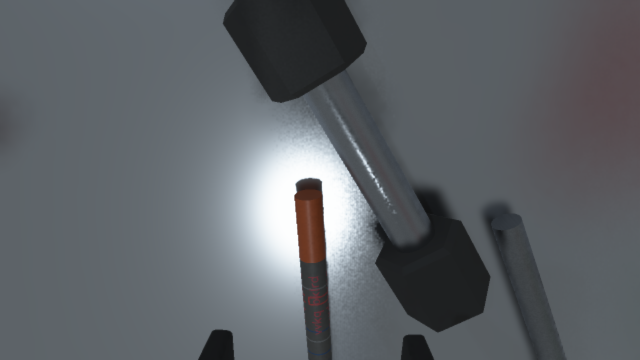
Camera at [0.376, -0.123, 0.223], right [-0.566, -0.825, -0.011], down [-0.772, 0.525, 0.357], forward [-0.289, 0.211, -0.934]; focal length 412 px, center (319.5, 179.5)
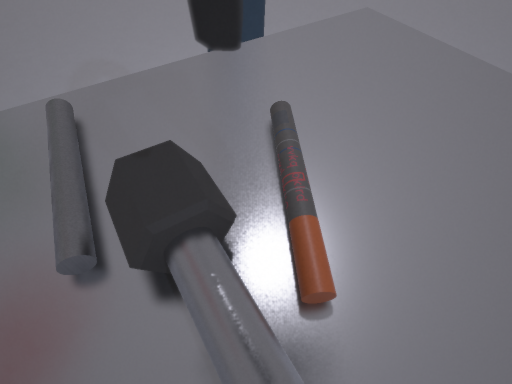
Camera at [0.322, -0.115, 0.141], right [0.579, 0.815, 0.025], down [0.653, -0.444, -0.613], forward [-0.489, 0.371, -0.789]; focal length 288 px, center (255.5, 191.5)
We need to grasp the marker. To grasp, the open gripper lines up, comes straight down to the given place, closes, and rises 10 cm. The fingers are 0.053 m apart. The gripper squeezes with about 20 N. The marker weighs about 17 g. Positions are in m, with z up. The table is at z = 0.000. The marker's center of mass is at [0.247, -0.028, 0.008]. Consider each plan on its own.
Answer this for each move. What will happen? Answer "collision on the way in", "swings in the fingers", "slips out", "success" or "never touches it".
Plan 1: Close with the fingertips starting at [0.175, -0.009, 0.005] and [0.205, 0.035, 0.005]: success
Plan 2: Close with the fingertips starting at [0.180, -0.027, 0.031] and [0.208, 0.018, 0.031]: never touches it
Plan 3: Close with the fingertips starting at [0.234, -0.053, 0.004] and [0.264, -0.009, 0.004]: success
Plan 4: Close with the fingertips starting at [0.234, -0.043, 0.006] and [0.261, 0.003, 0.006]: success
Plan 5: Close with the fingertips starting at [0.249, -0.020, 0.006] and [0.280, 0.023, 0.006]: collision on the way in
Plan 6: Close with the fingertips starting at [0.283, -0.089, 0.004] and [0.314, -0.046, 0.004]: collision on the way in
